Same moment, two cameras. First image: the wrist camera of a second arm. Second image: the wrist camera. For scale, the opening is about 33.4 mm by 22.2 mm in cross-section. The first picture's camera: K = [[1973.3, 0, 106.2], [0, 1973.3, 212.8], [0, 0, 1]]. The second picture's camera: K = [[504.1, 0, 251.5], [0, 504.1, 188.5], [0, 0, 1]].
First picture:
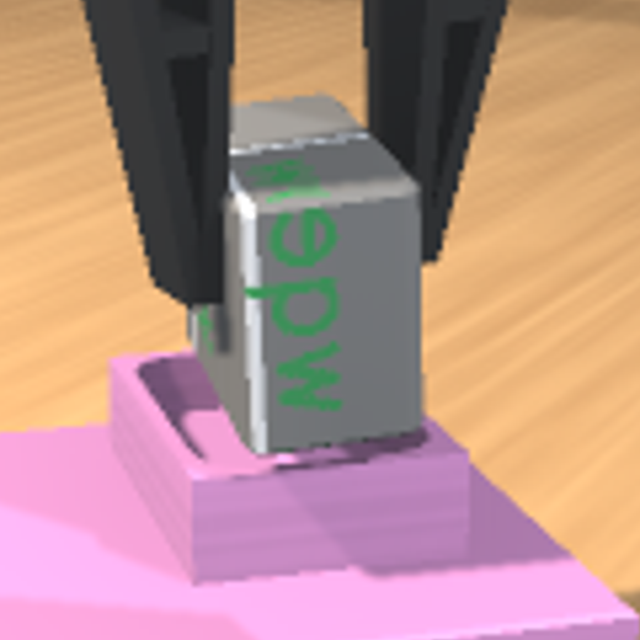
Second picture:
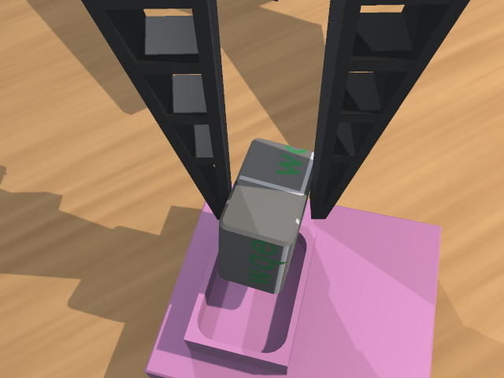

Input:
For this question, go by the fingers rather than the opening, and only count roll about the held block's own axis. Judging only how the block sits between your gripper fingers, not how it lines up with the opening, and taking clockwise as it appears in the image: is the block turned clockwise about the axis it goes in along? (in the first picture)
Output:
Yes
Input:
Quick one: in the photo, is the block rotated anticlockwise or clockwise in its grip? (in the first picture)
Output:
It's rotated clockwise in its grip.
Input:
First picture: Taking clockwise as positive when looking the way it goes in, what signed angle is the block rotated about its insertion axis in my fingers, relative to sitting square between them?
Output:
16°
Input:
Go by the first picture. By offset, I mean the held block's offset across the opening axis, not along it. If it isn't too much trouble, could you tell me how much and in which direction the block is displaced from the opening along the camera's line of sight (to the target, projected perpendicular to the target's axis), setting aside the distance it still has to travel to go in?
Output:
8.7 mm toward the camera
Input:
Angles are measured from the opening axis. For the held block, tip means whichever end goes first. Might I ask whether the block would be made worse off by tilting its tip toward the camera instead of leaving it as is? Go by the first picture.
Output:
No
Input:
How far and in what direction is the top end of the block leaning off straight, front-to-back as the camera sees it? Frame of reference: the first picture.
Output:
8° toward the camera
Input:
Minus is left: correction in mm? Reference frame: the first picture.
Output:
-2.3 mm
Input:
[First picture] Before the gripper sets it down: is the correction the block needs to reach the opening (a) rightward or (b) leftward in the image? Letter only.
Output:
b
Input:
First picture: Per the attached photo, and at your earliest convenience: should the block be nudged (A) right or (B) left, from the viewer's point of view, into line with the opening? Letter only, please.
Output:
B
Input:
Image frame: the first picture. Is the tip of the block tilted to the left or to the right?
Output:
The tip is tilted to the right.
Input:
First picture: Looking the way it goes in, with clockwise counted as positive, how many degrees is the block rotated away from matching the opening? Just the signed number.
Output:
+2
